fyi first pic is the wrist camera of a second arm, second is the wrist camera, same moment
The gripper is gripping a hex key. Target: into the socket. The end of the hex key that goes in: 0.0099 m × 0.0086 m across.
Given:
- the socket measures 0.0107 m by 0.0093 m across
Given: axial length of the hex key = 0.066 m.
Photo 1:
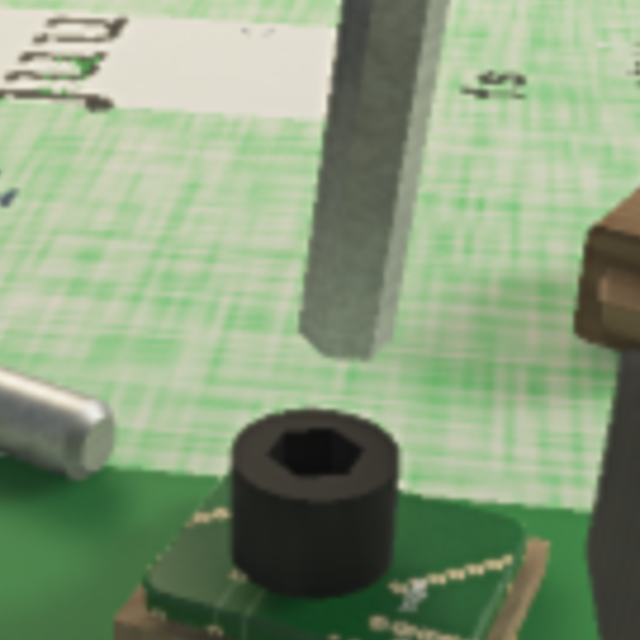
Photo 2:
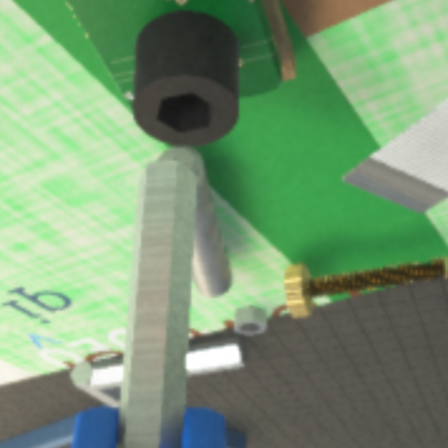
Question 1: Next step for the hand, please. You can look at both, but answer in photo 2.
Tilt the hex key's rear end 5° farther from the camera, pivoting on its tip. Roll it 7° counterclockwise, as seen from its rear end. Move the hex key 2.7 mm right and 0.9 mm farther from the camera. Then slide it straight in.

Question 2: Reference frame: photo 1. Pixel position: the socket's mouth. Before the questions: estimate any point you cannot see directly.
(315, 452)

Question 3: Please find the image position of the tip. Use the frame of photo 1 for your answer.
(343, 341)

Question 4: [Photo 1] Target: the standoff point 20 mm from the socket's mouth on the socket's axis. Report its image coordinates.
(323, 286)

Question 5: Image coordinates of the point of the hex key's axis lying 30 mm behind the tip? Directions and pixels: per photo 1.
(385, 67)

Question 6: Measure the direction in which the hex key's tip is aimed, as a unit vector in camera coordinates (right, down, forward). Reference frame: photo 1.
[-0.09, 0.81, 0.57]

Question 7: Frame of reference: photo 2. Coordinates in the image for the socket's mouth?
(185, 113)

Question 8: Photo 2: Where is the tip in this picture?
(167, 175)

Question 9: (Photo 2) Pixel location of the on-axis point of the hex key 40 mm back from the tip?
(152, 399)

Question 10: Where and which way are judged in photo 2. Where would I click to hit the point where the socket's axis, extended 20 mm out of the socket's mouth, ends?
(183, 217)

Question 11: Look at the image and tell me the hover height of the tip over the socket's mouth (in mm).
13.0 mm

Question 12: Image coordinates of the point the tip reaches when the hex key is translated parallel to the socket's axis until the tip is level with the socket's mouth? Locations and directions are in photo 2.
(170, 109)

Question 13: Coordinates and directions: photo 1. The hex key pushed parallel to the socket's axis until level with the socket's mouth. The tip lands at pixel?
(338, 445)
